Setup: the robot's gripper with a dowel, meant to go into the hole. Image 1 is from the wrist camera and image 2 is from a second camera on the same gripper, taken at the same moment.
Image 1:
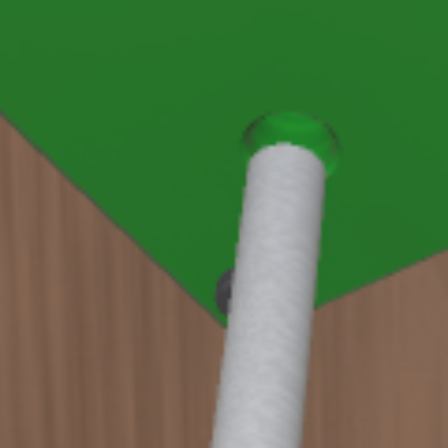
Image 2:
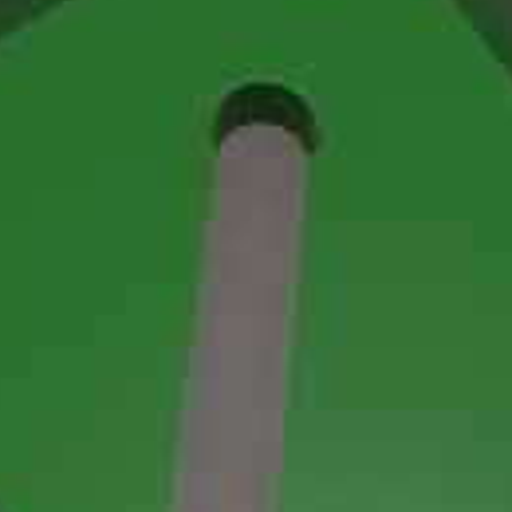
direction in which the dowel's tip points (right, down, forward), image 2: [0.00, -0.68, 0.73]
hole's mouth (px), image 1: x=290, y=150
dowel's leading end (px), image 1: x=287, y=170
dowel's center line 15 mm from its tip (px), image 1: x=269, y=326
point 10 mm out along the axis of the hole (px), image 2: x=253, y=226
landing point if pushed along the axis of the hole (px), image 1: x=289, y=146
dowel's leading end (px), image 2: x=263, y=156
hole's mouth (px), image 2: x=264, y=126
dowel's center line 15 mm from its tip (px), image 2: x=245, y=313
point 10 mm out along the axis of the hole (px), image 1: x=279, y=248
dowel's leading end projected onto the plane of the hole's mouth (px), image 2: x=265, y=131
